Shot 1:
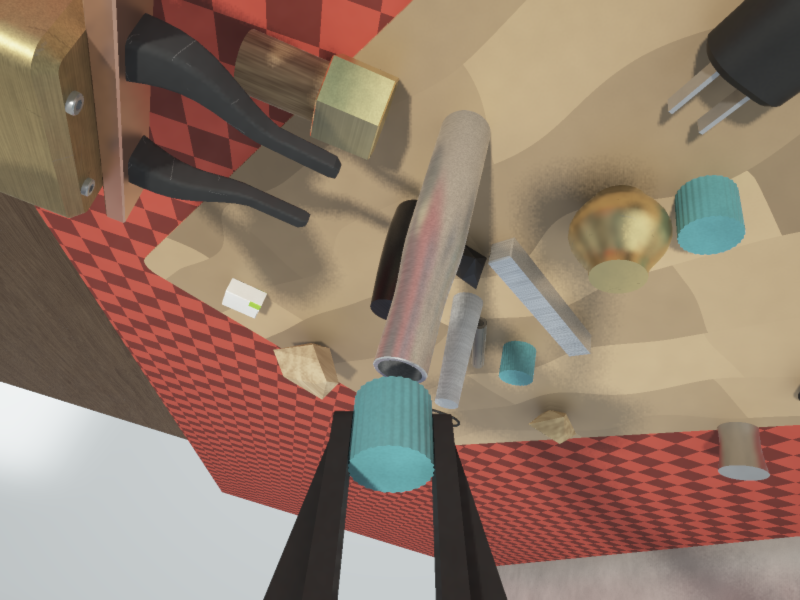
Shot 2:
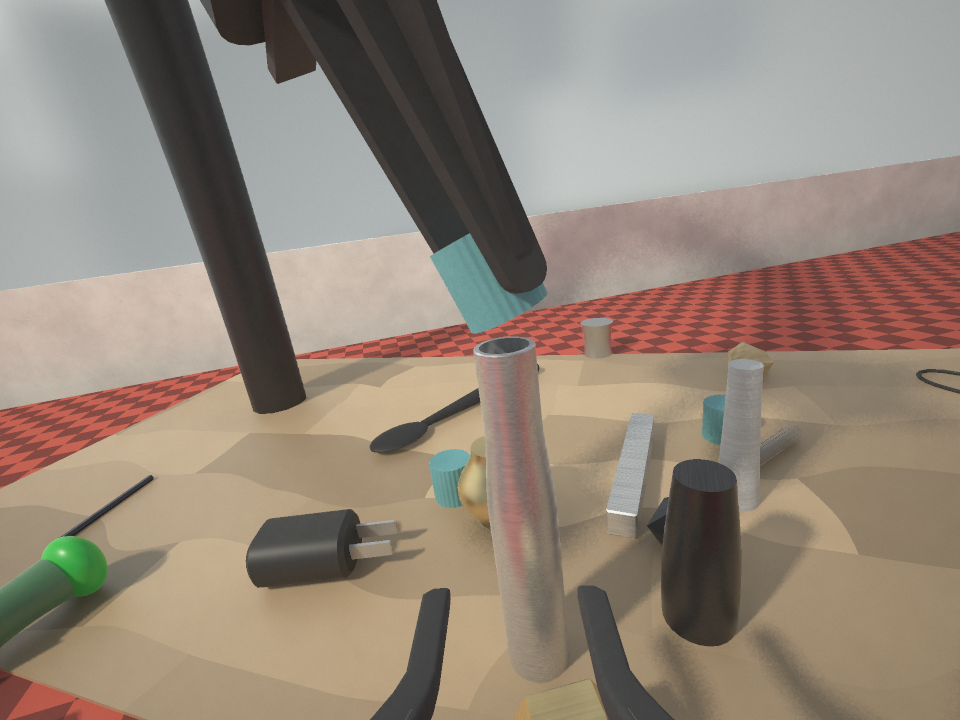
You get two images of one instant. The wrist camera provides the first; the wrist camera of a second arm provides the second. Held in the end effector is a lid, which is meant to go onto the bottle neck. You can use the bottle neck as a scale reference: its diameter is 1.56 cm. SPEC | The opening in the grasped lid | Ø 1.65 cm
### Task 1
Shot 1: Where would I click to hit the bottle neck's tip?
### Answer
(399, 371)
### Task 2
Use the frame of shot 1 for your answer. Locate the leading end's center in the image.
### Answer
(393, 401)
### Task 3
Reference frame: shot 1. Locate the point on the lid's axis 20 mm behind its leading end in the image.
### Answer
(391, 467)
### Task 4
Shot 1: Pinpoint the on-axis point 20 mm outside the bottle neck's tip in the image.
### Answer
(380, 440)
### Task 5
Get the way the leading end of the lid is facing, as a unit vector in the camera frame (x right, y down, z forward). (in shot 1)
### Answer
[0.02, -0.64, 0.77]
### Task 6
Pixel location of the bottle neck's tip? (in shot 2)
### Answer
(504, 345)
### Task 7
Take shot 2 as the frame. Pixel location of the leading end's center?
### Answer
(508, 312)
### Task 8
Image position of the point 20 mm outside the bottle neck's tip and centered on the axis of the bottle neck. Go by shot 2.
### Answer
(494, 264)
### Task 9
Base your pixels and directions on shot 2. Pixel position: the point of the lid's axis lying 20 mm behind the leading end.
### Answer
(470, 238)
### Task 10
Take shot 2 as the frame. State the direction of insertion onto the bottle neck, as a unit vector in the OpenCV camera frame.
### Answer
[0.12, 0.94, 0.32]
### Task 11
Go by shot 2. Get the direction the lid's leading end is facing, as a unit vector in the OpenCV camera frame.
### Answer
[0.47, 0.85, 0.22]
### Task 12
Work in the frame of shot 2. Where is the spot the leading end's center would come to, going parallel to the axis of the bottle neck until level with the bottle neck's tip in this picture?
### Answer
(512, 343)
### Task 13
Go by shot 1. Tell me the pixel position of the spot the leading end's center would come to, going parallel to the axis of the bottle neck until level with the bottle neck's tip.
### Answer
(400, 375)
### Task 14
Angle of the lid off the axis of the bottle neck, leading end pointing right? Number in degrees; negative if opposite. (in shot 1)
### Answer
-11
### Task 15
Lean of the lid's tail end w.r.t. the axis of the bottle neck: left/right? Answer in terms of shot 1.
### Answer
Right
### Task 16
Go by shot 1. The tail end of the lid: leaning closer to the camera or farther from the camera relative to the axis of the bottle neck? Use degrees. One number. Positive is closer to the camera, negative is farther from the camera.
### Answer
19
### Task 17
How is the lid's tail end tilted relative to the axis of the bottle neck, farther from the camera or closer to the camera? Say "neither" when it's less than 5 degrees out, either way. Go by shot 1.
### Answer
Closer
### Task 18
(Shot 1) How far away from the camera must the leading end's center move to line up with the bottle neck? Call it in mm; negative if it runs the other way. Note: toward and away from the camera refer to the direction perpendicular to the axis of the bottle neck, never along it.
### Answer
-2.4
